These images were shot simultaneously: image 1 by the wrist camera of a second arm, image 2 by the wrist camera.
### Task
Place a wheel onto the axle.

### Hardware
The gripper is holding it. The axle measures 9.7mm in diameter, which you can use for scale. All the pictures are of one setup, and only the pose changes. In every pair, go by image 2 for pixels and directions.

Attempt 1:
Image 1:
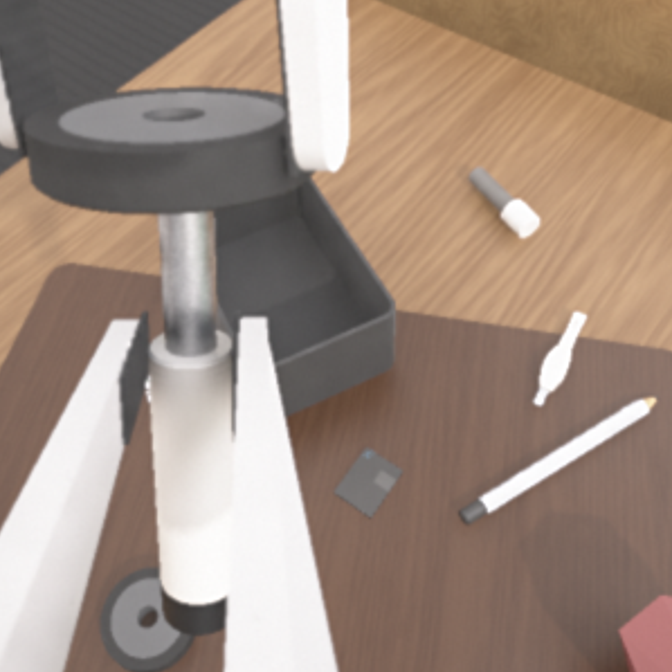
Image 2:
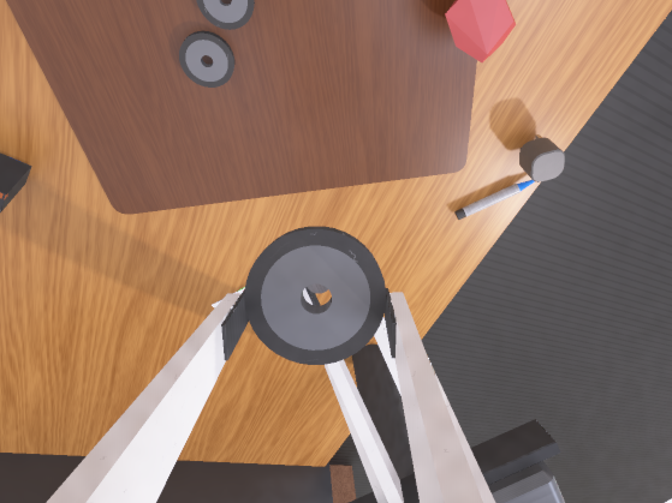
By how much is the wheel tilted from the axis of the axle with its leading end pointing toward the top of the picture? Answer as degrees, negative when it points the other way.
2
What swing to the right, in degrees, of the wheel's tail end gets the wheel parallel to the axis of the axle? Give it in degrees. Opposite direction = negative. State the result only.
0

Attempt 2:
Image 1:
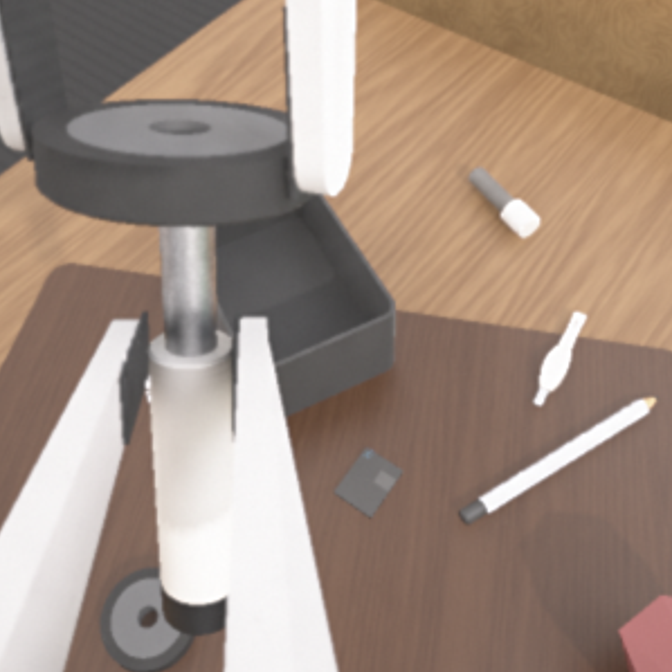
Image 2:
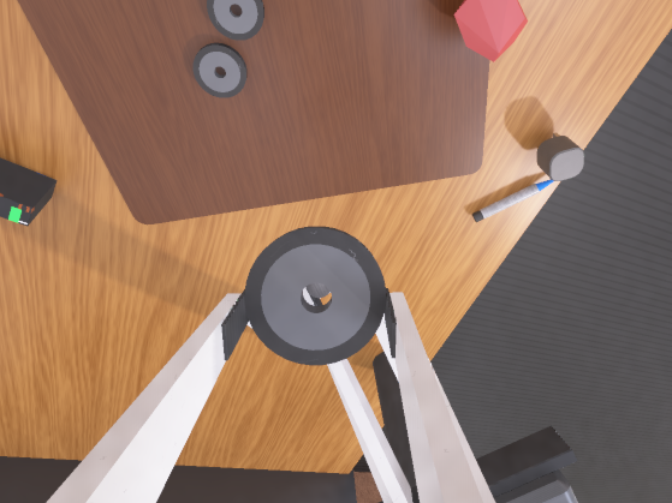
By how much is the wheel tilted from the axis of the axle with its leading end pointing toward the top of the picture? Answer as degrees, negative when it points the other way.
0
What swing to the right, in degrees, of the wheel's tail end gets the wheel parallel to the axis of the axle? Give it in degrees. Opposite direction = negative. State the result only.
-3

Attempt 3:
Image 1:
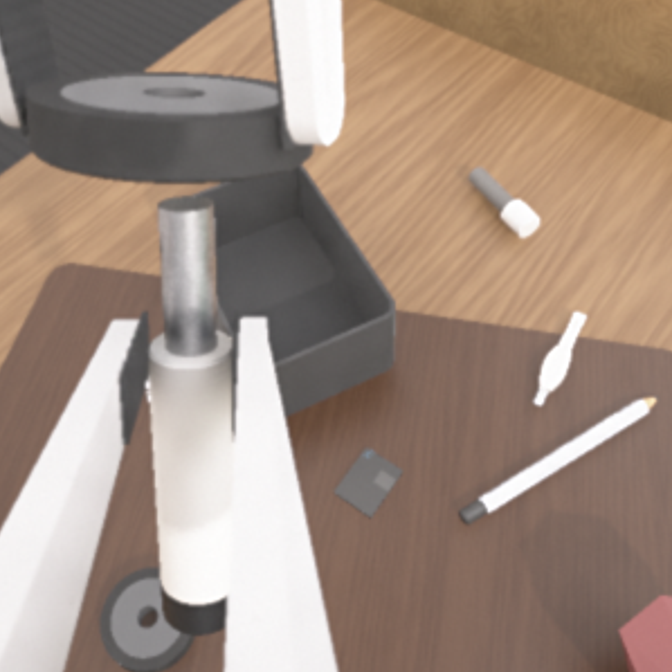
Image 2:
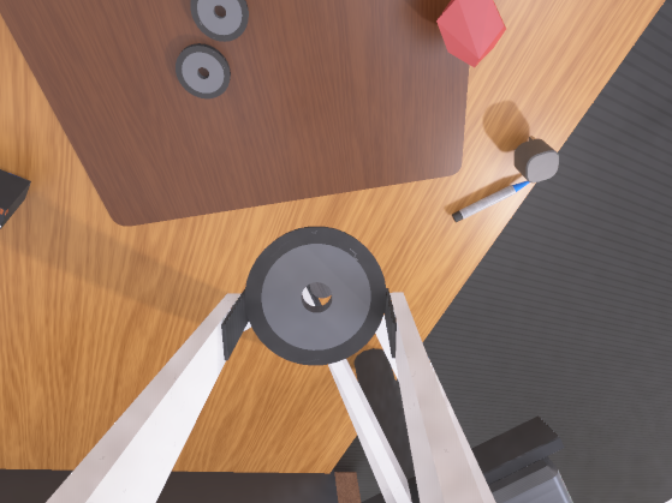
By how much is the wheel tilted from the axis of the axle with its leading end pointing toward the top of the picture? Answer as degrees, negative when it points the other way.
-1
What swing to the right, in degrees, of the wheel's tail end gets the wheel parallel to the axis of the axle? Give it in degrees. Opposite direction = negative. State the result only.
-2

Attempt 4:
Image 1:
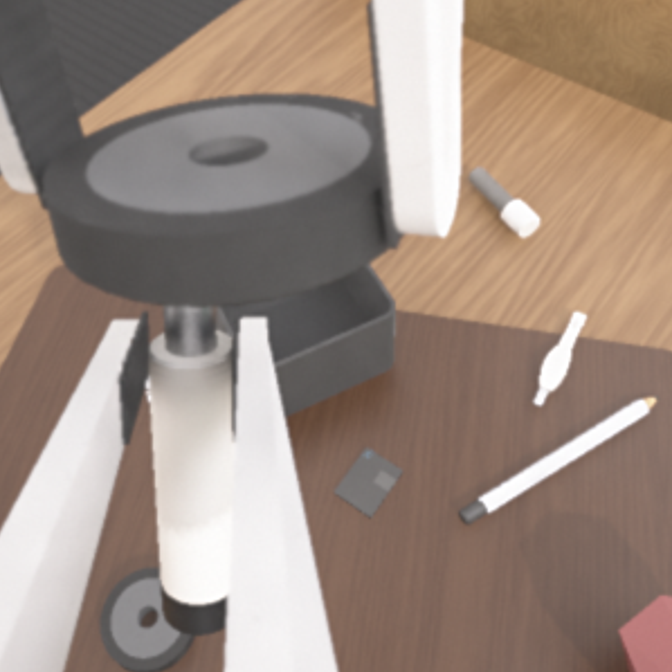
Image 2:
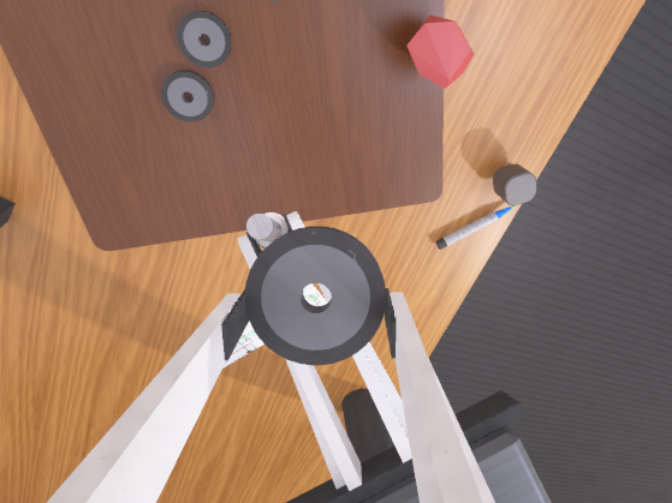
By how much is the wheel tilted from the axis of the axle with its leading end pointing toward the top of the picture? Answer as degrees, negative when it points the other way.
9
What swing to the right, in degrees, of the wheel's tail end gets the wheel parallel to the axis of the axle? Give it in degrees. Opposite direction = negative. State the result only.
2

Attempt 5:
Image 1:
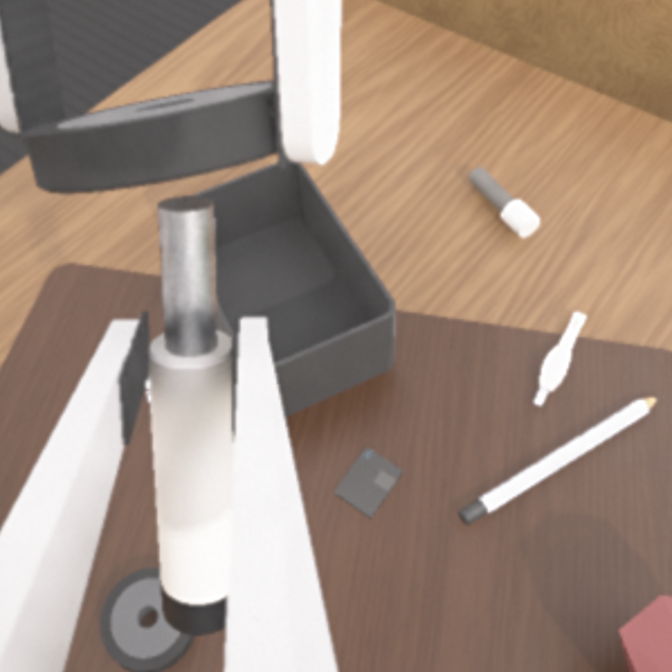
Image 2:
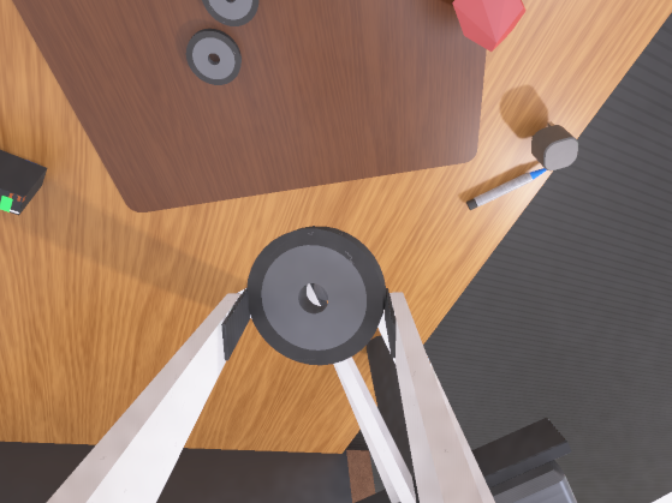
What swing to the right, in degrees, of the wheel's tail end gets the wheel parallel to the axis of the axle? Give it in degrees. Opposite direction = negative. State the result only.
11
